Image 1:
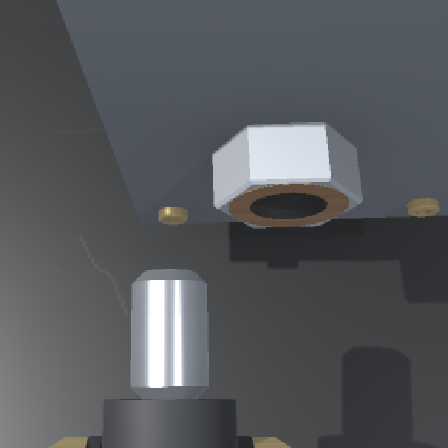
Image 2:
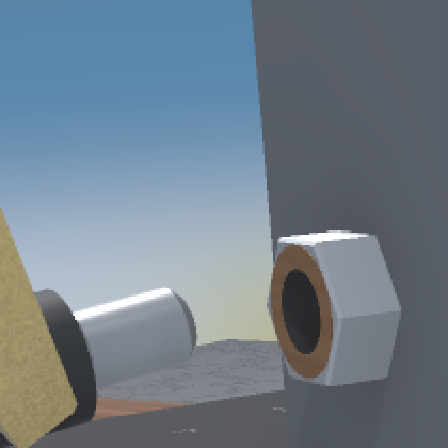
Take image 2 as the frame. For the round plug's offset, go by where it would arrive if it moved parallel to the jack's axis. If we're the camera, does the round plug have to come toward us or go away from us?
toward us
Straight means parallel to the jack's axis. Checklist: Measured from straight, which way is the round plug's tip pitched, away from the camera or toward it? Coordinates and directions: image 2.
The tip is pitched 2° toward the camera.
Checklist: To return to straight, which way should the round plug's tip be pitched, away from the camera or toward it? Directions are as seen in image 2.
The tip should be pitched 2° away from the camera.
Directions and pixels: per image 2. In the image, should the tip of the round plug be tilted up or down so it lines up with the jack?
down
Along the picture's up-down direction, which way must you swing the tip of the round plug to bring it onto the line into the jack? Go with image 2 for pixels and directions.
Downward
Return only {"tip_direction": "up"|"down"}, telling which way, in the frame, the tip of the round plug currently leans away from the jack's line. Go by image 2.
{"tip_direction": "up"}
